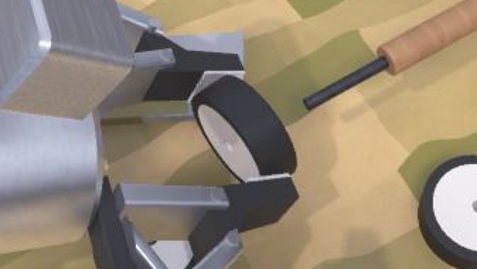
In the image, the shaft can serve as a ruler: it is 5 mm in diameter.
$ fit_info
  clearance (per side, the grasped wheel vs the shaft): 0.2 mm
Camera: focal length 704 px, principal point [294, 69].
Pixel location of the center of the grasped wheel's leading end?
[258, 123]
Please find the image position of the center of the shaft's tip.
[306, 105]
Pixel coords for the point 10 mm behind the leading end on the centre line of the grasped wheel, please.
[237, 139]
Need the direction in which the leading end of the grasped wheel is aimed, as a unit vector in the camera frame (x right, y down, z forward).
[0.75, -0.53, 0.40]
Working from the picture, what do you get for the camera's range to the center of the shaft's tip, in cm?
25.9 cm
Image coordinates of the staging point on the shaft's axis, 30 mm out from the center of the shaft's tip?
[235, 144]
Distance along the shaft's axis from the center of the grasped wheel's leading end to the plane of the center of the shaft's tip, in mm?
17.5 mm
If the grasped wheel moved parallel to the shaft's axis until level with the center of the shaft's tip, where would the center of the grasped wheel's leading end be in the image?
[298, 102]
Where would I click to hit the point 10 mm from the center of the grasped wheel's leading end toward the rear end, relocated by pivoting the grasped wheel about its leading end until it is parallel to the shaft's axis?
[235, 136]
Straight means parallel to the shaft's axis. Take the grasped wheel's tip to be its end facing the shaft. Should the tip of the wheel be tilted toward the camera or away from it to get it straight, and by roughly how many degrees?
Toward the camera, 8°
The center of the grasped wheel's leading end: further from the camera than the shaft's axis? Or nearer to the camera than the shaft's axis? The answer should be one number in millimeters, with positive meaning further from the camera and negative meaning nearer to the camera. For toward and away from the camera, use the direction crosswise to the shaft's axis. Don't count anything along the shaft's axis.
7.5
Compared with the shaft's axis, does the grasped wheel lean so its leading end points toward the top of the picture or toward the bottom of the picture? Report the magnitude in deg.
7° up
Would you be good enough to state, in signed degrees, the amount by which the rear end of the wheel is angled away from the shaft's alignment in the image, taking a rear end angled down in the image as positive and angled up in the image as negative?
+7°
